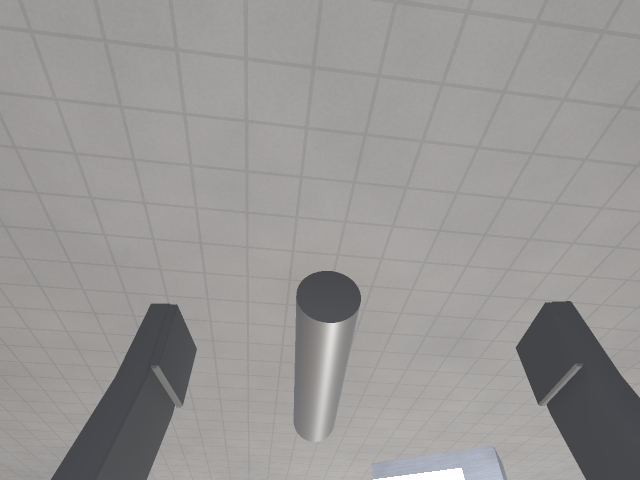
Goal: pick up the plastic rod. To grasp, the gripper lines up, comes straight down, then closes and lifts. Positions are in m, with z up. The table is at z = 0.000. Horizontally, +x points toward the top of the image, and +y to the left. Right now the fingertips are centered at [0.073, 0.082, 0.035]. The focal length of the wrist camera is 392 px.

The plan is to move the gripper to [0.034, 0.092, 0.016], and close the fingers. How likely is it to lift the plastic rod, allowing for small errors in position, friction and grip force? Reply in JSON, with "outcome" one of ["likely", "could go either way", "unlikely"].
{"outcome": "could go either way"}

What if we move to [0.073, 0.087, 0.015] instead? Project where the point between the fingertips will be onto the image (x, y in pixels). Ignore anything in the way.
[336, 273]
